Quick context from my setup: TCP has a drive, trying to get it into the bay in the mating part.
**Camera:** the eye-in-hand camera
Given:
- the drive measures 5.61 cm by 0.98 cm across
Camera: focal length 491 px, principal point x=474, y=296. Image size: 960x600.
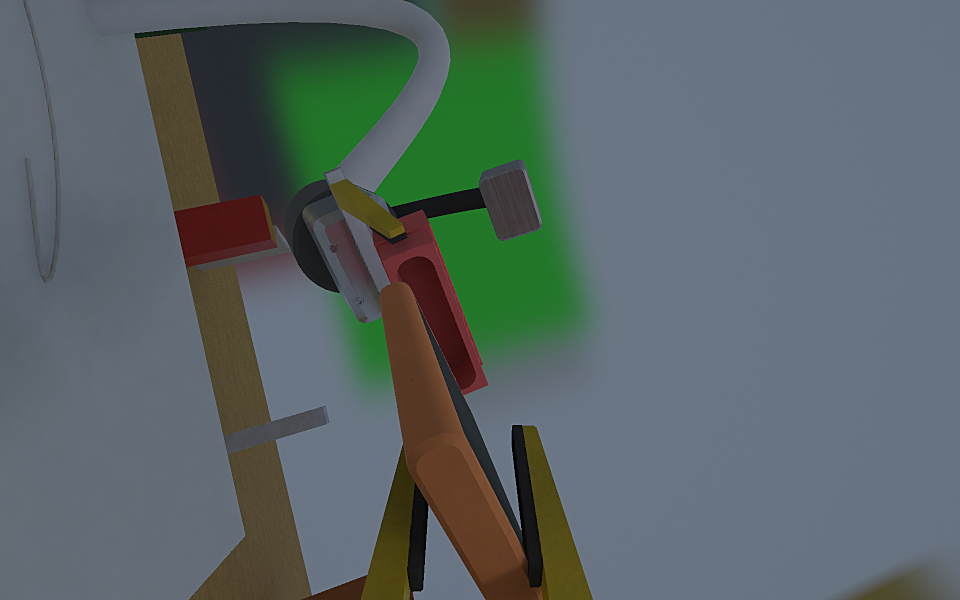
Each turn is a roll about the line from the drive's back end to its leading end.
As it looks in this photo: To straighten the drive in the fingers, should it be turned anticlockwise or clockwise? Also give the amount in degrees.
21 degrees clockwise
